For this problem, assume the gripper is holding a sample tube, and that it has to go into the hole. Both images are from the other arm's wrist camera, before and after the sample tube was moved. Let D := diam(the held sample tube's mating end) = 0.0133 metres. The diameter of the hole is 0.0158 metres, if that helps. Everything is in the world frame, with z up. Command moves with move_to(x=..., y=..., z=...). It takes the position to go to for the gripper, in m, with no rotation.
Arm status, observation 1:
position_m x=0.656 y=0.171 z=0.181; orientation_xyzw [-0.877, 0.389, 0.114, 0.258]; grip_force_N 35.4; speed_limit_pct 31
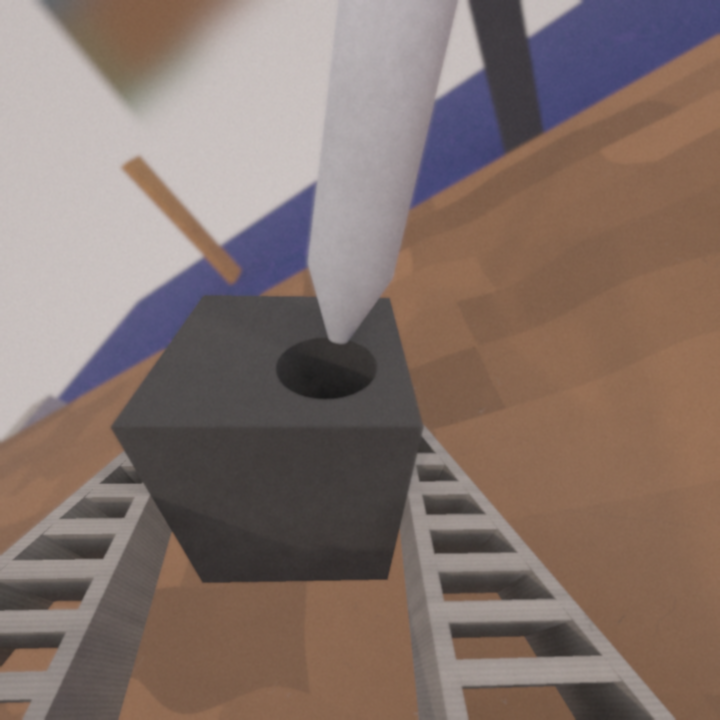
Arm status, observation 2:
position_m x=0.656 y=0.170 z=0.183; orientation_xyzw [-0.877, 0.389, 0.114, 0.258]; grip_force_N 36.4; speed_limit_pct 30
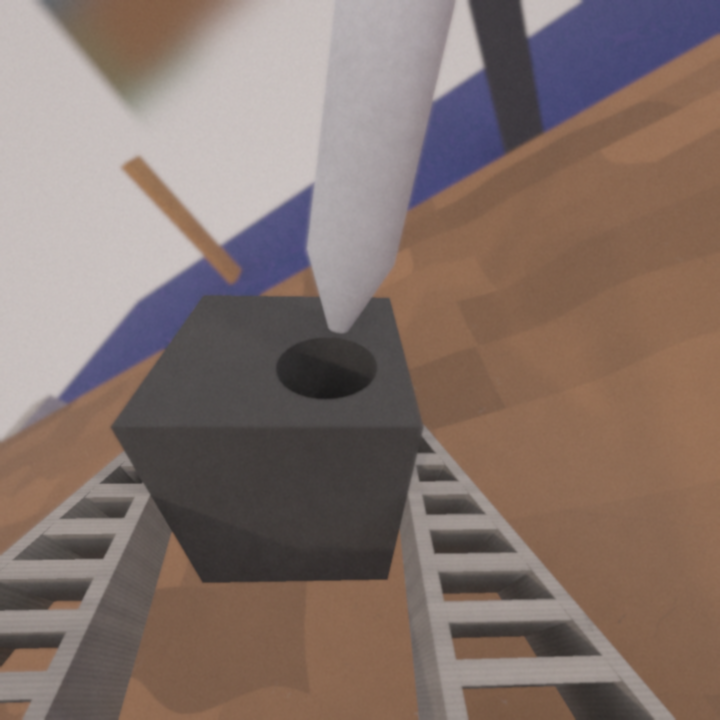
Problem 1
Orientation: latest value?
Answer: [-0.877, 0.389, 0.114, 0.258]

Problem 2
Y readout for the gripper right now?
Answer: 0.170
